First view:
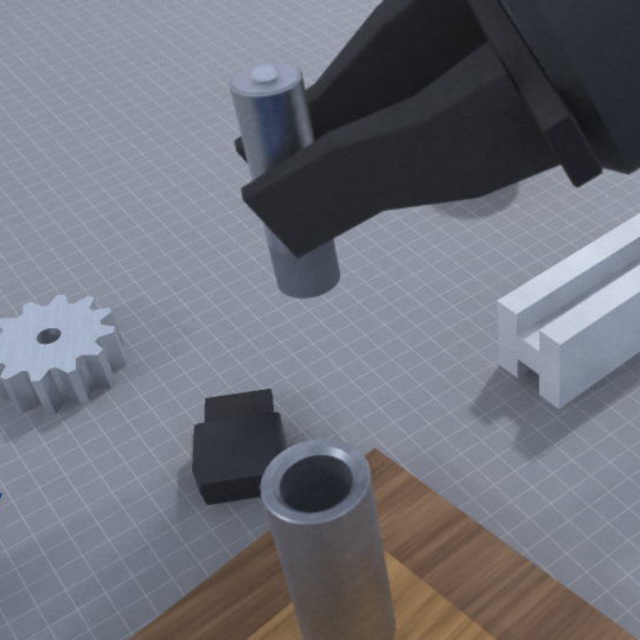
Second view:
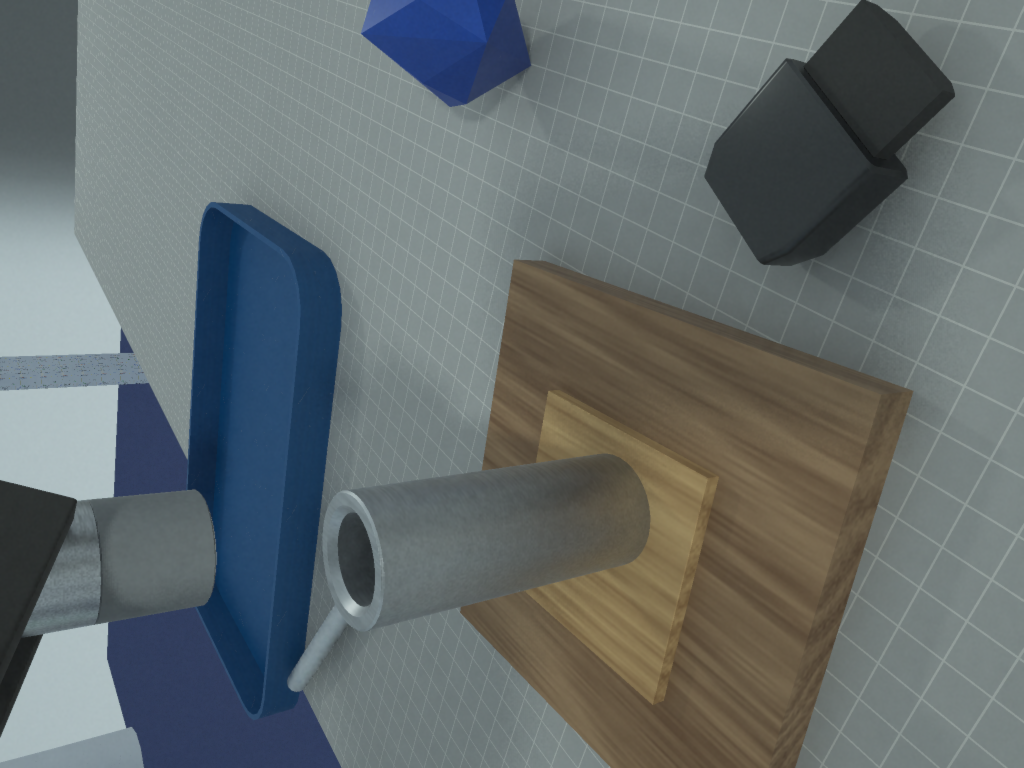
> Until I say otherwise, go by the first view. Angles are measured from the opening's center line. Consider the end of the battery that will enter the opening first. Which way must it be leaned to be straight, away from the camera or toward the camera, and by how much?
Away from the camera, 2°
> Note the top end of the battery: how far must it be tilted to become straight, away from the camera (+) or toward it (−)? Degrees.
-2°
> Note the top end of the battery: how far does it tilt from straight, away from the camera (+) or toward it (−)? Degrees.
2°
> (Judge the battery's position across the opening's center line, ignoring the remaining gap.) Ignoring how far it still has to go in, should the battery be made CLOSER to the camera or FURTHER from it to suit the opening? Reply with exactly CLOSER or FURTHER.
CLOSER
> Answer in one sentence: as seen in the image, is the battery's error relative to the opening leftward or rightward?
Its error is rightward.
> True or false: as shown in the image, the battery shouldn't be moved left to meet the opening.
False
